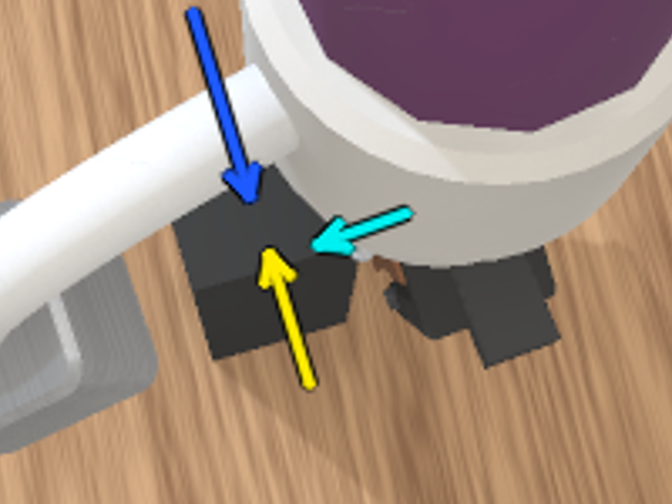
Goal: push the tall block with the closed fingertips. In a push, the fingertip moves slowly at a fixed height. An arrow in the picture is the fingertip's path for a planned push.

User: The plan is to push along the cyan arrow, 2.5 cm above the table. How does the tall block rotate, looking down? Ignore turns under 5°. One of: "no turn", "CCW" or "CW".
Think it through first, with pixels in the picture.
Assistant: The push goes from [406, 213] to [318, 244].
In the picture, it goes mostly left.
The center of mass is at [261, 252]. Projected to the push's height, it's at [262, 264].
The push's line passes through the center of mass.
Pushing left, through the center of mass, slides it with almost no turn.
Answer: no turn
